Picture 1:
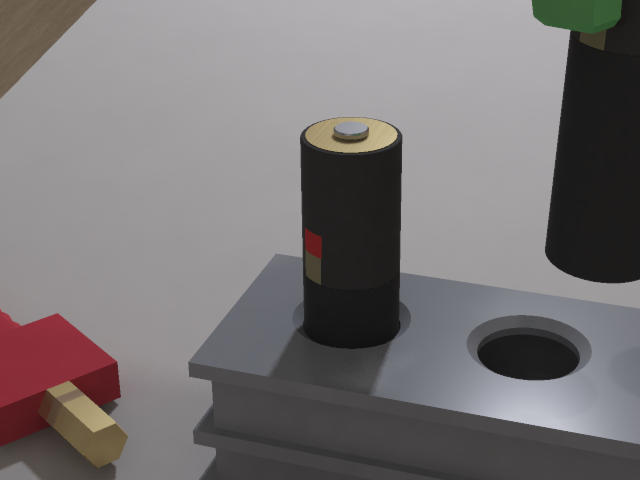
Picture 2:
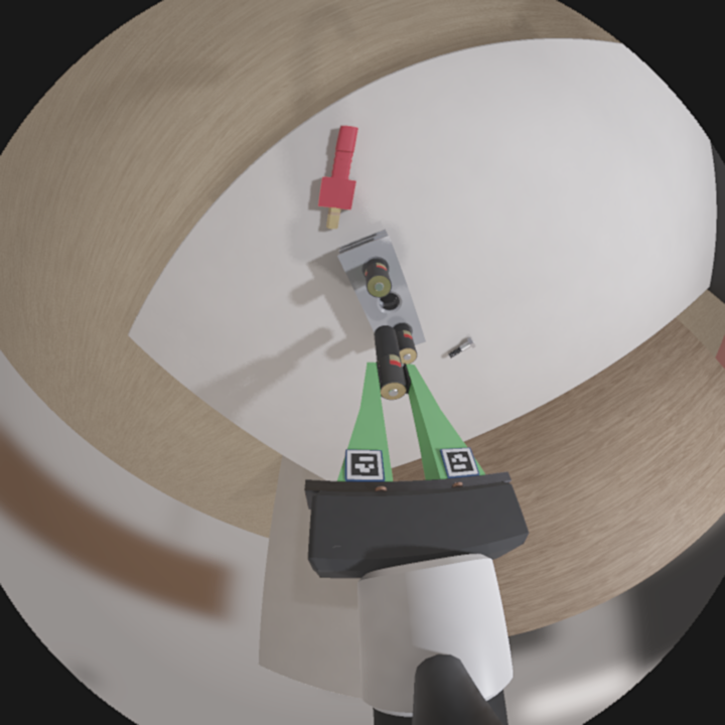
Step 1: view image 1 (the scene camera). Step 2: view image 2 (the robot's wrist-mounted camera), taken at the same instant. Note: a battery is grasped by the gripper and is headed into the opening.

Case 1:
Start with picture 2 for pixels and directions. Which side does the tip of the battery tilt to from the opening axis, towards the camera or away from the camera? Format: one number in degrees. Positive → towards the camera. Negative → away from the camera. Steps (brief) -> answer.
Tip at (384, 333)
50 mm back along its center line: (390, 375)
If it were straight, that would be at (390, 373)
The difference has a component of 2.0 px away from the camera
At about 1.06 px/mm, that's 2.0 / 1.06 = 1.9 mm
Its tail end leans asin(1.9 / 50) = 2° that way, so its tip points towards the camera
Answer: 2

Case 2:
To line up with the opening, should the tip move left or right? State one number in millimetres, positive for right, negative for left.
9.4

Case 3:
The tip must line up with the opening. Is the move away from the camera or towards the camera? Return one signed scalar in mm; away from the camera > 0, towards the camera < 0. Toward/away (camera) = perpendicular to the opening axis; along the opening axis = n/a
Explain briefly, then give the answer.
Picture 2: tip at (384, 333), opening at (389, 302)
Picture 1: tip at (600, 257), opening at (528, 346)
Let g be the gap along the axis, d the offset away from picture 2's camera, and s the offset to the right in picture 2
s ≈ -9.4 mm
In picture 2 it looks 24.6 mm out along the axis: 0.46 g + 0.89 d + 0.04 s = 24.6
In picture 1 it looks 15.5 mm out along the axis: 0.85 g - 0.17 d + 0.49 s = 15.5
Solving: g = 26.5 mm, d = 14.4 mm
Answer: -14.4
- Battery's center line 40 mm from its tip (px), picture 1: (633, 23)
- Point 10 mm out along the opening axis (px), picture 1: (532, 299)
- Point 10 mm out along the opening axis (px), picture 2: (390, 307)
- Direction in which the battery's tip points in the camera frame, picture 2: [-0.02, -0.69, 0.73]
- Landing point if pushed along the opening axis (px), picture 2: (382, 318)
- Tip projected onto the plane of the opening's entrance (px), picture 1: (587, 392)
